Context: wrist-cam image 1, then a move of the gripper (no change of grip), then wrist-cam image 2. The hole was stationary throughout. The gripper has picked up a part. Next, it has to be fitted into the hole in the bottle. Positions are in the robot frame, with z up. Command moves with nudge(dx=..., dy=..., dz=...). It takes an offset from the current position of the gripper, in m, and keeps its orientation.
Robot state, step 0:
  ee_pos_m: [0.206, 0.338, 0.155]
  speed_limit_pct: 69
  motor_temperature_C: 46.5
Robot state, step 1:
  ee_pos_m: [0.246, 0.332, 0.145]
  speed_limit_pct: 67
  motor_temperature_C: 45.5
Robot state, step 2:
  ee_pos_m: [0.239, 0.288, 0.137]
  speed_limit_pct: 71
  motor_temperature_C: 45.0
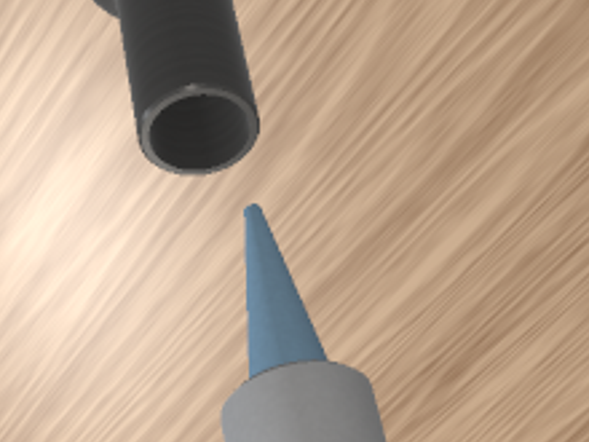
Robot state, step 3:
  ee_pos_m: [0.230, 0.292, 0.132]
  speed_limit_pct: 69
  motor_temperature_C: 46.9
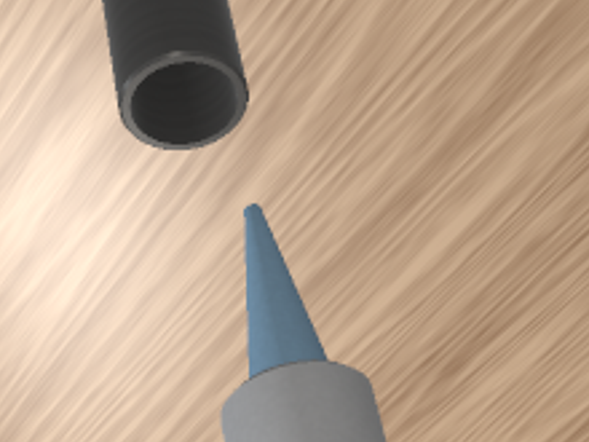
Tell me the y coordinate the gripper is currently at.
0.292 m
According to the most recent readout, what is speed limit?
69%
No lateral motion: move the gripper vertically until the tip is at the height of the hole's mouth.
nudge(dx=0.000, dy=0.000, dz=-0.009)
